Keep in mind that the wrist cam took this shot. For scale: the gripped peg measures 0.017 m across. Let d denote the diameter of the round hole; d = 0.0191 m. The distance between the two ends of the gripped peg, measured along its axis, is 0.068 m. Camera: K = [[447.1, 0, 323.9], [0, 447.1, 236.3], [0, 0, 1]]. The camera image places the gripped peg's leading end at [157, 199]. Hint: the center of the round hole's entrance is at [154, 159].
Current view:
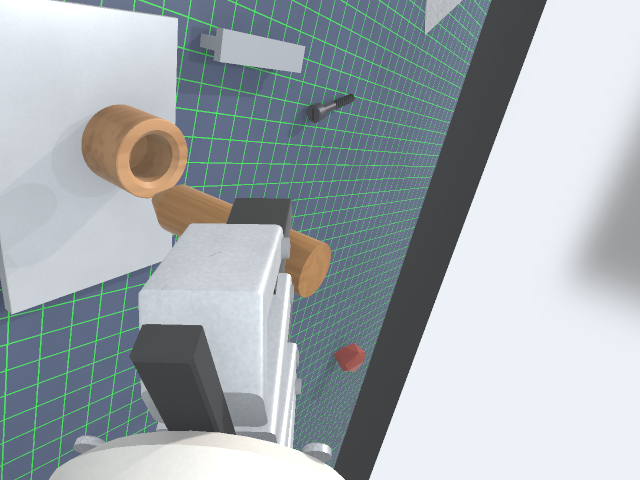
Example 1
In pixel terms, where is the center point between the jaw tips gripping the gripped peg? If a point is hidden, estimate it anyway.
[267, 237]
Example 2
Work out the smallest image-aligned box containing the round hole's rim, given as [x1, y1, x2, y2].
[132, 135, 175, 183]
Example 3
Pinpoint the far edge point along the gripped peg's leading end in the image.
[161, 201]
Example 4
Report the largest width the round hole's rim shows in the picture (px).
50
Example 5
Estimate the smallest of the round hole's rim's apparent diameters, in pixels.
41
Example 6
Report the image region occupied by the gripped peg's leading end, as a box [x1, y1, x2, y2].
[151, 192, 162, 205]
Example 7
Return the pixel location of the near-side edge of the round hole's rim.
[135, 149]
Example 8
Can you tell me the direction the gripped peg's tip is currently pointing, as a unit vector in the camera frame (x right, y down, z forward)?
[-0.84, -0.34, 0.42]
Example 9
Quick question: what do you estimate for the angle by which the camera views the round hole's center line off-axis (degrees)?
40
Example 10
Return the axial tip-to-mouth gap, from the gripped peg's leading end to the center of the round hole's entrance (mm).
16
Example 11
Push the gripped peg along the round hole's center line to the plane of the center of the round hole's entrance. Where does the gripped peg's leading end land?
[129, 184]
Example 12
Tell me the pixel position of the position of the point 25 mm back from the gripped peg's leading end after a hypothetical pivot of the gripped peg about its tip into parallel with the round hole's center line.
[204, 224]
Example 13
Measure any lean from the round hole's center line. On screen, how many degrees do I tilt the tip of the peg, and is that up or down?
3°, up
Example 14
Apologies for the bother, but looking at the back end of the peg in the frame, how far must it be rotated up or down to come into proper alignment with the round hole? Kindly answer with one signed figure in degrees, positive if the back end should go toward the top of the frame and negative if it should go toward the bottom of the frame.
-3°
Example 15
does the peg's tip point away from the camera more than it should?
no
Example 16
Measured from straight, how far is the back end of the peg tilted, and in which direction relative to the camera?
3°, away from the camera
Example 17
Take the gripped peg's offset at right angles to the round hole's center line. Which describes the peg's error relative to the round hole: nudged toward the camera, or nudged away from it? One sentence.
It's nudged toward the camera.
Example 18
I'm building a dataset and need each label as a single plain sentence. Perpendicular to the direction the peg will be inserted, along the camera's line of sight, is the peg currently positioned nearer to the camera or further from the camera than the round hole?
It is positioned nearer to the camera.
